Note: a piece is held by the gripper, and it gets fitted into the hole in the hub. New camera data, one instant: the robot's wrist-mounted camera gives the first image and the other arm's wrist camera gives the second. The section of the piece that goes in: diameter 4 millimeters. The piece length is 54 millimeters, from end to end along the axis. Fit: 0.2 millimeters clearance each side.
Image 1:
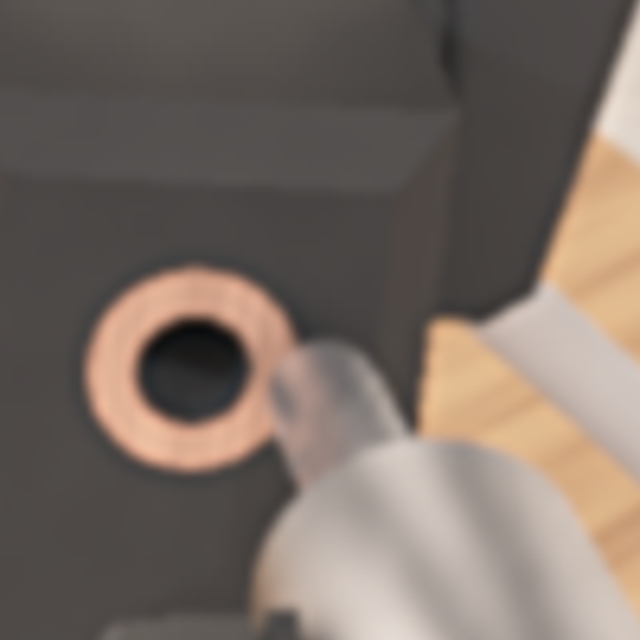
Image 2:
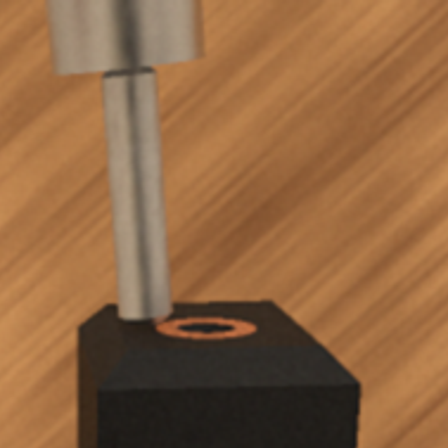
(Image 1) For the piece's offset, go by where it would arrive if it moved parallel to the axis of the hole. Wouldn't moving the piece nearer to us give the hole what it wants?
Yes
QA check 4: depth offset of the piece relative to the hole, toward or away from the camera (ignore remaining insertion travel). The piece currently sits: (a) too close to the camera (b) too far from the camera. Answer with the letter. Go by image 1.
b
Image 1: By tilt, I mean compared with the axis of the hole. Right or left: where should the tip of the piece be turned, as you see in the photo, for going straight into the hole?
right
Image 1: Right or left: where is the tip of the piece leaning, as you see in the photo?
left
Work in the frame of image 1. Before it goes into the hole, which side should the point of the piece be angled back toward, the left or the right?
It should be angled back toward the right.
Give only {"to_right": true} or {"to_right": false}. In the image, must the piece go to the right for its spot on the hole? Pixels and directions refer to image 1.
{"to_right": false}
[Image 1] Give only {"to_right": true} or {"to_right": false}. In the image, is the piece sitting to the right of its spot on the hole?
{"to_right": true}
